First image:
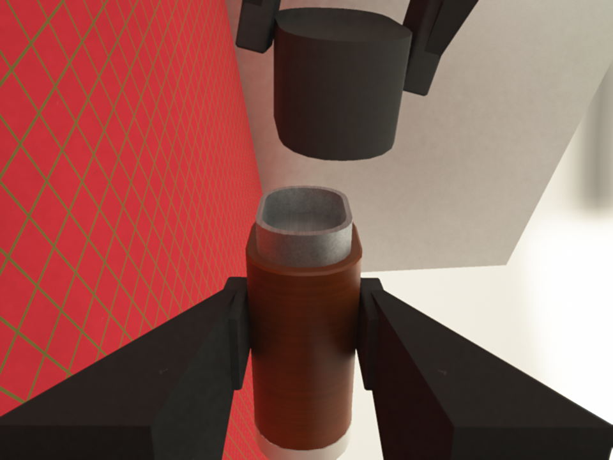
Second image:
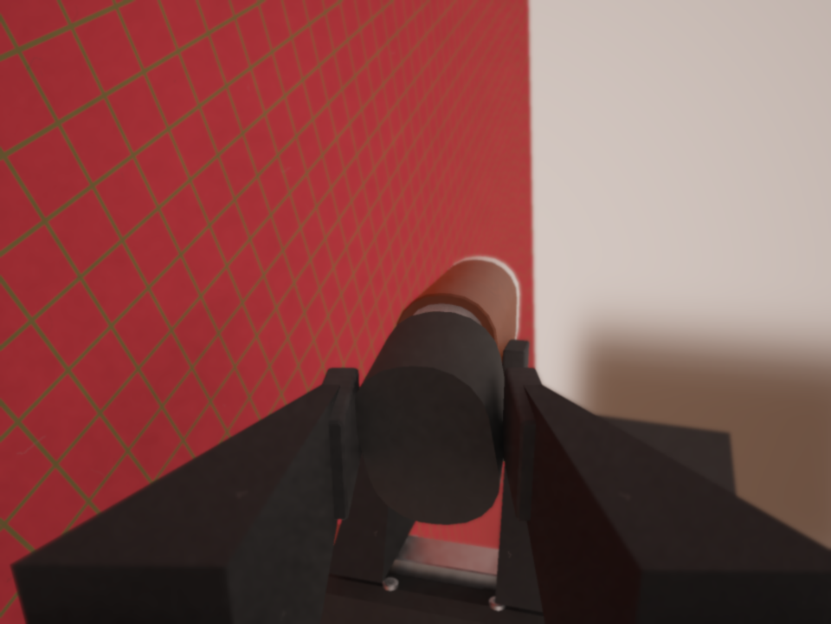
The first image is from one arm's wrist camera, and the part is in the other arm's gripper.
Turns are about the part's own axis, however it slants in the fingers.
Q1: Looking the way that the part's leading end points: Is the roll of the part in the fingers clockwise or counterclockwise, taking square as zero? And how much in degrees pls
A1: 10.8° counterclockwise
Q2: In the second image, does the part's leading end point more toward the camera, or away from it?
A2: away
